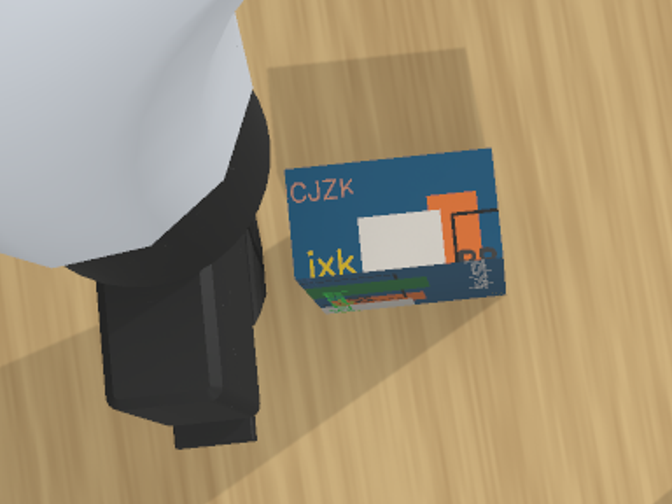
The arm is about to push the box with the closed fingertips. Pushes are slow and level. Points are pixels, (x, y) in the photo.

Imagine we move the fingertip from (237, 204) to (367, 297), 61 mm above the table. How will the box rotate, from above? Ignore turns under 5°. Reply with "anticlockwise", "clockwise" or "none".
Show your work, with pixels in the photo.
In the photo, it goes mostly right.
The center of mass is at (403, 236). Projected to the push's height, it's at (396, 221).
The push's line passes below the center of mass.
Pushing right, below the center of mass, turns it counterclockwise.
Answer: anticlockwise
